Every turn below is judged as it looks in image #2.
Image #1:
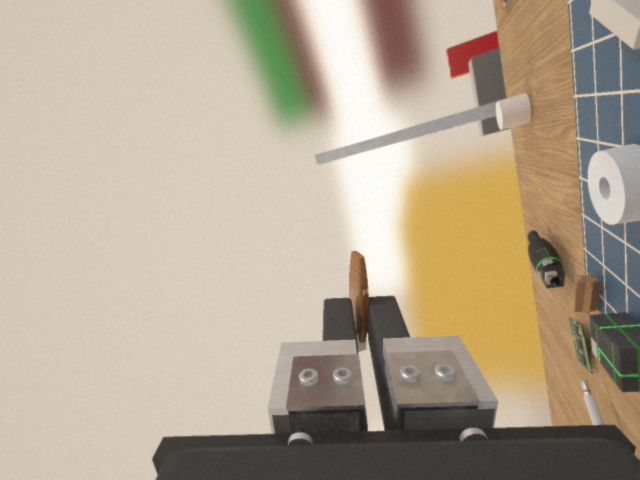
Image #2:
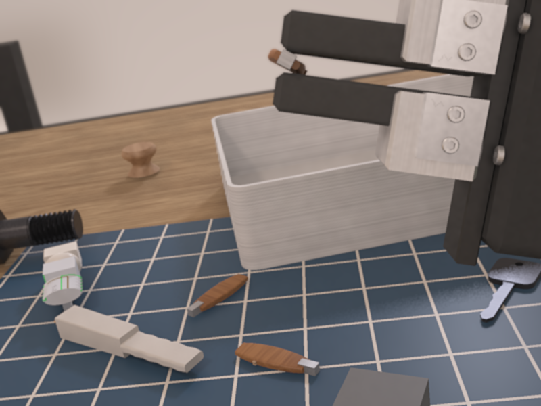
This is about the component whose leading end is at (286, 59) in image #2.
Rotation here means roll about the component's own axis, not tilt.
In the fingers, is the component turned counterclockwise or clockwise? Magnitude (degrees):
clockwise, 20 deg
